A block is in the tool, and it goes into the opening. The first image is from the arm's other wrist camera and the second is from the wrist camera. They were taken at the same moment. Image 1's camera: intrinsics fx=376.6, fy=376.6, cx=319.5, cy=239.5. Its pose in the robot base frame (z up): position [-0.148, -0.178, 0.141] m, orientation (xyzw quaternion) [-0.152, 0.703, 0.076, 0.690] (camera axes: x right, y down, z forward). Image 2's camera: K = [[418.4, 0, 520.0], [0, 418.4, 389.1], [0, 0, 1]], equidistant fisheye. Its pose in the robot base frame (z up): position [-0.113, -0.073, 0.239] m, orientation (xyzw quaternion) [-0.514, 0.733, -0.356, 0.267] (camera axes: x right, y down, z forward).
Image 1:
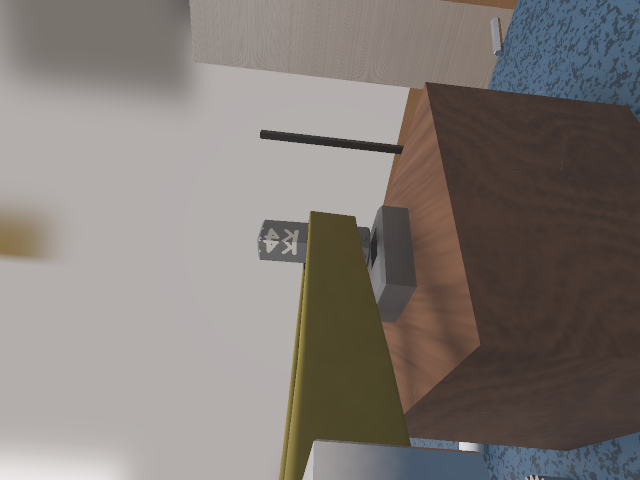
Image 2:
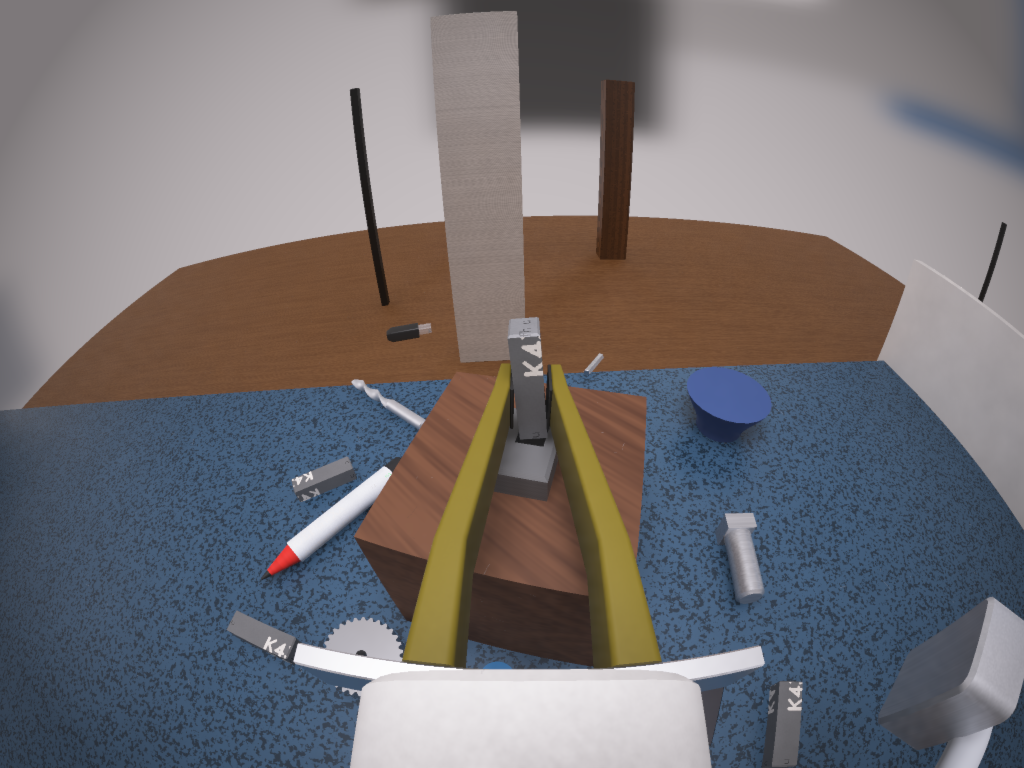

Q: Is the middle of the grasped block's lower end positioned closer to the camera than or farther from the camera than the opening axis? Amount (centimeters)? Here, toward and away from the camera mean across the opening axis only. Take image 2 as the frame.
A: 0.01 cm closer
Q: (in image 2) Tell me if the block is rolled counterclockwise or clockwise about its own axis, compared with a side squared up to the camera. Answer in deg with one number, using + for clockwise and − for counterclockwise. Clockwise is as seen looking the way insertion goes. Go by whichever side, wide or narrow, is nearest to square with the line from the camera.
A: 3
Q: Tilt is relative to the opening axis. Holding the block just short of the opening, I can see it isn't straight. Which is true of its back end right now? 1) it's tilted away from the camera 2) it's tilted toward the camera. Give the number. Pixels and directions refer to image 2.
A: 1
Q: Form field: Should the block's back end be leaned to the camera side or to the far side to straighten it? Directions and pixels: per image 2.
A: The back end should be leaned 2° to the camera side.
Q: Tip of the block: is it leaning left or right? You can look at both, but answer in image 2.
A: Right.
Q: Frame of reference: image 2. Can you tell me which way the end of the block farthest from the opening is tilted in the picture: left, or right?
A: Left
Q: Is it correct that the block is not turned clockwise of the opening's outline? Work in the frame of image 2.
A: Yes
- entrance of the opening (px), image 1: (373, 248)
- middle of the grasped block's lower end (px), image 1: (369, 247)
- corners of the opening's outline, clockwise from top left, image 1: (376, 225), (377, 254), (371, 270), (370, 242)
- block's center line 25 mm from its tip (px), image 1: (316, 243)
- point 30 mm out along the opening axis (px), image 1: (310, 241)
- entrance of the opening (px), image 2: (533, 432)
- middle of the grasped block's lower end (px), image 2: (533, 428)
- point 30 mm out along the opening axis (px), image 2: (532, 378)
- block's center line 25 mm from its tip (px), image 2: (529, 382)
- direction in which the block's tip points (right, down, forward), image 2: [0.09, 0.82, 0.57]
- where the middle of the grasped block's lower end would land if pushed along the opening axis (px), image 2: (533, 432)
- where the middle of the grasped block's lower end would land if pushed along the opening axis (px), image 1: (373, 248)
